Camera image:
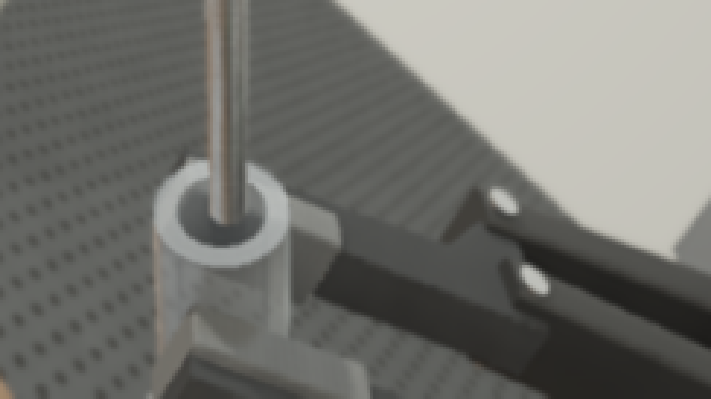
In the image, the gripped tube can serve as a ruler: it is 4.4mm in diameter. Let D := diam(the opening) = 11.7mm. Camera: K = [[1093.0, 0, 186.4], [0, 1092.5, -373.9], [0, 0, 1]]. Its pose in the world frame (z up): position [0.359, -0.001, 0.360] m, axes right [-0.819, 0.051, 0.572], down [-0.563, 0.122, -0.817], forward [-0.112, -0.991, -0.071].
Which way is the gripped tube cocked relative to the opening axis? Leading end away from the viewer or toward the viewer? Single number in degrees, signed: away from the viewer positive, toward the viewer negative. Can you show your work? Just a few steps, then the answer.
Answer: If it were straight, the gripped tube would be seen about 46° from end-on
It's seen about 46° from end-on
Its back end leans 46 - 46 = 0°
So: 0

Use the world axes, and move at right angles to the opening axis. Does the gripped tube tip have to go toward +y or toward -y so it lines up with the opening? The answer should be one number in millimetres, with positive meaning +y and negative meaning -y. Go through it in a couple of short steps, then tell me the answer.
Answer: Move to the right ≈ -0.8 mm, along [-0.81, 0.08, 0.58]
Move away from the viewer ≈ 8.6 mm, along [0.03, -0.98, 0.17]
y: -0.8 × 0.08 + 8.6 × -0.98 = -8.5 mm
So: -8.5

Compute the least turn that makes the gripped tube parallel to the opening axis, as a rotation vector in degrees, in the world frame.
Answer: [0, 0, 0]

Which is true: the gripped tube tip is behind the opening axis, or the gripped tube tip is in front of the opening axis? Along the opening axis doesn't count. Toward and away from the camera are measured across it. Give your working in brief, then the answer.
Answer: Leading end at [228, 210], opening at [221, 209]
Gap along the axis ≈ 8.3 mm
Pushed straight in, it lands at [229, 266]
Its miss has a component of 56.3 px toward the viewer
Scale that way ≈ 6.57 px/mm
Offset = 56.3 / 6.57 = 8.6 mm
So: In front

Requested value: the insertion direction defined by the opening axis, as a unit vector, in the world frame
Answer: [-0.59, -0.16, -0.79]

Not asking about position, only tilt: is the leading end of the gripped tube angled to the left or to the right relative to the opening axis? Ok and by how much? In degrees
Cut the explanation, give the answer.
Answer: 0°

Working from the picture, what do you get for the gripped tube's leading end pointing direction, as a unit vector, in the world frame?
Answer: [-0.59, -0.16, -0.79]

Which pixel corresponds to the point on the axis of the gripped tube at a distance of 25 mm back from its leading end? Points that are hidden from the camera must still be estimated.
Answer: [226, 29]

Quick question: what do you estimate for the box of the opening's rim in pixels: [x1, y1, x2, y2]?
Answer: [176, 175, 267, 247]

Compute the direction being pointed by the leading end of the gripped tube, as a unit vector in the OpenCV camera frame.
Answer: [0.02, 0.96, 0.28]

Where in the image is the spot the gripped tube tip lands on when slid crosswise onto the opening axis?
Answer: [220, 156]
